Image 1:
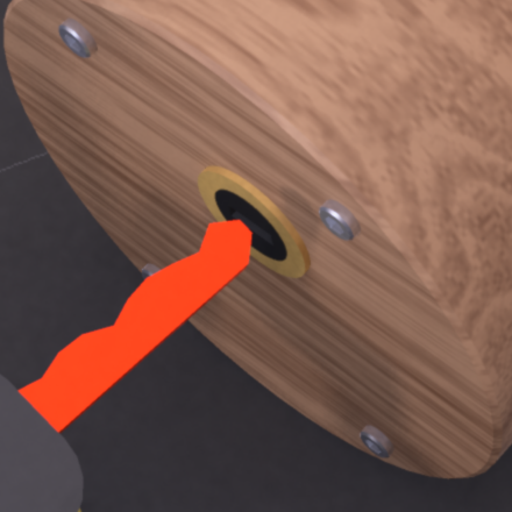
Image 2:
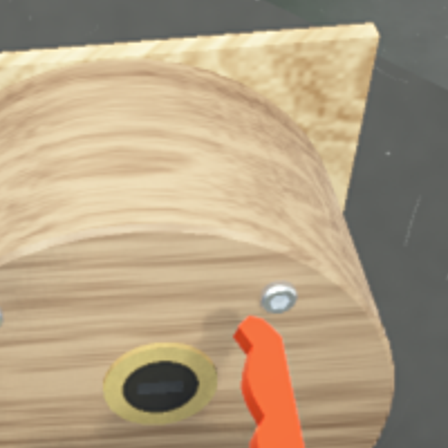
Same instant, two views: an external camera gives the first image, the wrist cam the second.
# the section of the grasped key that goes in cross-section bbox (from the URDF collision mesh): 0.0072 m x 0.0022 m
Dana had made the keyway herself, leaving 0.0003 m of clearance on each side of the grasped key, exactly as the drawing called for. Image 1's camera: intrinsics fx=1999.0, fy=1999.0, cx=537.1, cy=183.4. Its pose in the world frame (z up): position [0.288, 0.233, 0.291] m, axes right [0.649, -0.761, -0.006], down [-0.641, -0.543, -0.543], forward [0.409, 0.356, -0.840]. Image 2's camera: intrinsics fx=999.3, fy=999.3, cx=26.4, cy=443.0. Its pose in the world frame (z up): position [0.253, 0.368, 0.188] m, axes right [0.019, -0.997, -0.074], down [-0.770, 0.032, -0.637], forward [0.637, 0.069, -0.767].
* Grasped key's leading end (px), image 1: [244, 229]
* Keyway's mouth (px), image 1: [250, 225]
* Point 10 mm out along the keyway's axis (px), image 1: [200, 275]
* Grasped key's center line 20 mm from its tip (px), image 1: [122, 336]
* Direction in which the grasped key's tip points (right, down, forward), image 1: [0.65, -0.62, 0.43]
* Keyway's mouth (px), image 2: [160, 387]
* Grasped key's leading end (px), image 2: [253, 322]
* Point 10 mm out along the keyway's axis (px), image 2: [166, 431]
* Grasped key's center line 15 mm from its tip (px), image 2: [266, 396]
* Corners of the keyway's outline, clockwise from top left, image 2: [137, 383], [183, 380], [182, 391], [137, 394]
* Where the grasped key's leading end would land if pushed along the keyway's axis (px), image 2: [242, 278]
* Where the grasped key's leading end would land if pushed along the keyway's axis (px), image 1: [297, 176]
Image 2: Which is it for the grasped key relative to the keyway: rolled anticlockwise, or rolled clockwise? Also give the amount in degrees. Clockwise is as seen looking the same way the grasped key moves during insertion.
Clockwise, 21°
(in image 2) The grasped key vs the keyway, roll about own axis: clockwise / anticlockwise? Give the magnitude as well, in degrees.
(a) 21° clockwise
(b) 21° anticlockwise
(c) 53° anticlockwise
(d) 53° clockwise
a
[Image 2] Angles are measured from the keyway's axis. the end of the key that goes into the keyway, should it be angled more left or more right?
left
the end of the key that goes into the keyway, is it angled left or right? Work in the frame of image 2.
right
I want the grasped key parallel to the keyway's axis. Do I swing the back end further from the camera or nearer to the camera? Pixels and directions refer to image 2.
Further
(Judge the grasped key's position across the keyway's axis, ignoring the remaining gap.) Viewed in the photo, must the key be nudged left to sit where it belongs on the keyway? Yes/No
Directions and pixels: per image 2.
Yes
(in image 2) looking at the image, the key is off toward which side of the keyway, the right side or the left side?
the right side
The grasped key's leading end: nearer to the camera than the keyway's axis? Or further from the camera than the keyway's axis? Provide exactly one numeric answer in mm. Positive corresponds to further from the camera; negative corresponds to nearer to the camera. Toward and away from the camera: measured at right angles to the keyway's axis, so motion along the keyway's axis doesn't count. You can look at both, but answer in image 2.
-20.8
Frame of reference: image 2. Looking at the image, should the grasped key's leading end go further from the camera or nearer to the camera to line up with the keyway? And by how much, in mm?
Further, 20.8 mm
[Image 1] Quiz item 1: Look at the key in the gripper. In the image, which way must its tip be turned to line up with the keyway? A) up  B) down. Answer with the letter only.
A
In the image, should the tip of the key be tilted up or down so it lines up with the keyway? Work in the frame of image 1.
up
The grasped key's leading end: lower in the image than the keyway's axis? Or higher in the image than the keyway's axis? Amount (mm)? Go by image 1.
Higher, 0.3 mm
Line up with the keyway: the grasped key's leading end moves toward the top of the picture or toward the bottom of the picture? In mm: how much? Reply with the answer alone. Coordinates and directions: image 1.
Down, 0.3 mm
